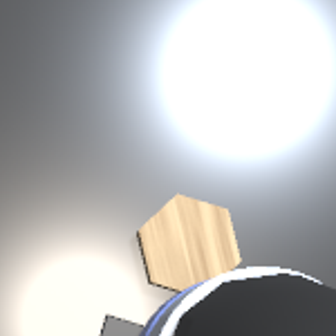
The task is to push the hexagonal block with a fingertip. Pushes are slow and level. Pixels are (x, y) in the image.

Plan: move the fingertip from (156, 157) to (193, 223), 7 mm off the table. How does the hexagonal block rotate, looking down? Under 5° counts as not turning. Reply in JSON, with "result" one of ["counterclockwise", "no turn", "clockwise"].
{"result": "clockwise"}
